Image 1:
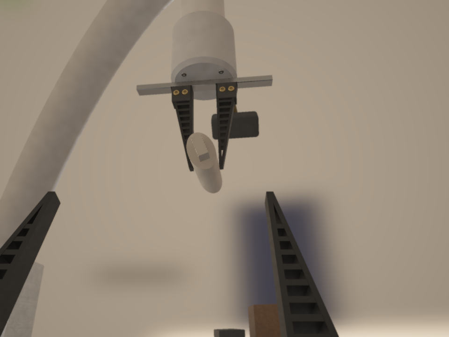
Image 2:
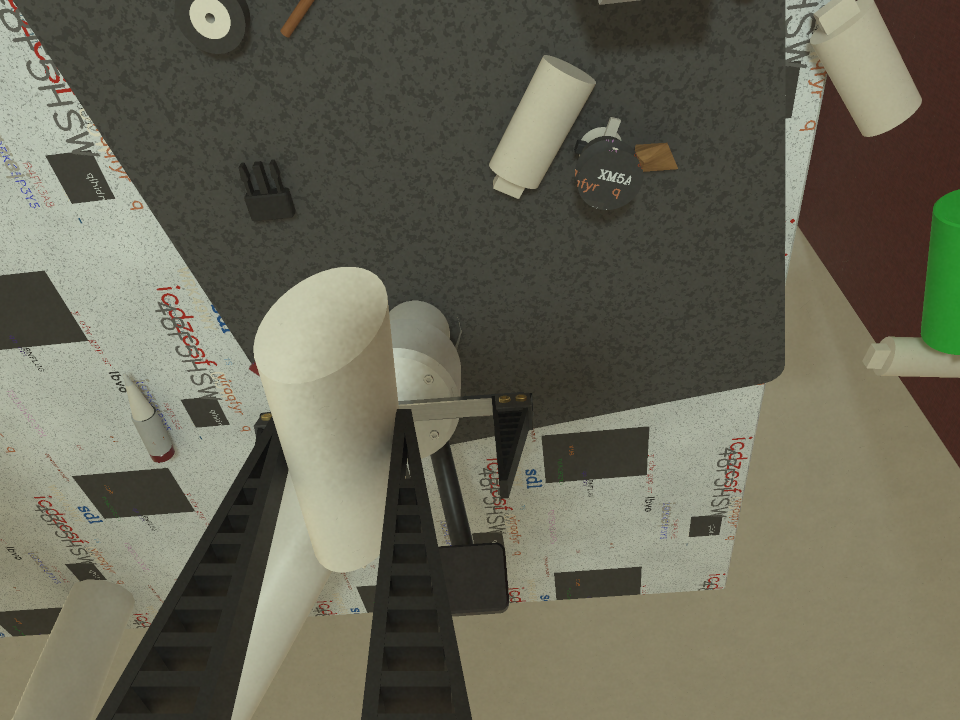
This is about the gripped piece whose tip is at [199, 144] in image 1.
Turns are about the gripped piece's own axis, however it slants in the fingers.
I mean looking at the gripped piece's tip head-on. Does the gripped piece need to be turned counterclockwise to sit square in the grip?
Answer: no
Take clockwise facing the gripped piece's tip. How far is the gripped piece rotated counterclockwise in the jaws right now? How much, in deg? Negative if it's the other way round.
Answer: 20
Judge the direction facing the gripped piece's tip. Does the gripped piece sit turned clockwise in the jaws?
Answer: no
